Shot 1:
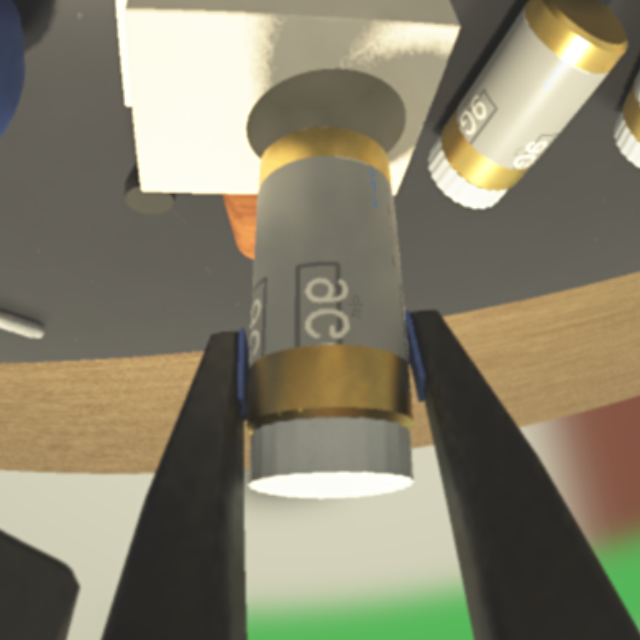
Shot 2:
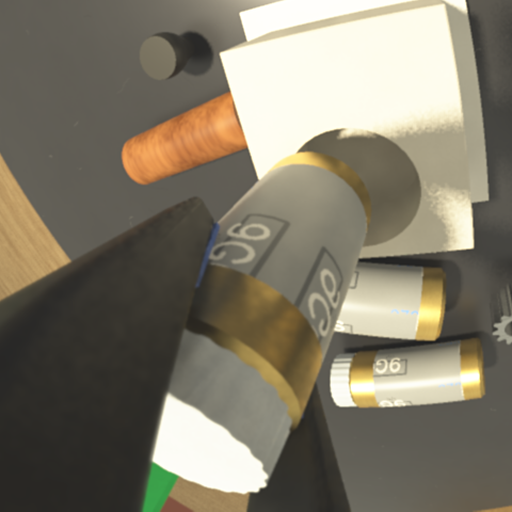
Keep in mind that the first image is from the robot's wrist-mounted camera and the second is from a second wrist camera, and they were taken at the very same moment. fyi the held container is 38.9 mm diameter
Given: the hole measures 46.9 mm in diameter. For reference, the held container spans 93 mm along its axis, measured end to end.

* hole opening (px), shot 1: (326, 128)
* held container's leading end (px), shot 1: (324, 165)
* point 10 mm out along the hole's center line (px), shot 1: (330, 154)
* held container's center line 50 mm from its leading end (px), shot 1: (328, 318)
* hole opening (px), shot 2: (352, 192)
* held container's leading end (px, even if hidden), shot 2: (315, 203)
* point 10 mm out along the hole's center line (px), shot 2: (347, 207)
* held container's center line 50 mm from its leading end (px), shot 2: (259, 295)
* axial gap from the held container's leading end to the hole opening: 3.8 mm
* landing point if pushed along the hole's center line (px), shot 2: (318, 197)
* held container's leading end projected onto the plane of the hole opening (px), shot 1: (323, 155)
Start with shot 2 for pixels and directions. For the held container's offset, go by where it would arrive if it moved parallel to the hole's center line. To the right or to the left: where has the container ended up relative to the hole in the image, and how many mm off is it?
To the left, 10.2 mm
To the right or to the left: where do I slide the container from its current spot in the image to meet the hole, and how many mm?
To the right, 10.2 mm
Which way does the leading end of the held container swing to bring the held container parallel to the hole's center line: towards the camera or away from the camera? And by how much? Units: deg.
towards, 4°
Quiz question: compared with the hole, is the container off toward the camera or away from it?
Away from it
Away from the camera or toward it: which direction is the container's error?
Away from the camera.
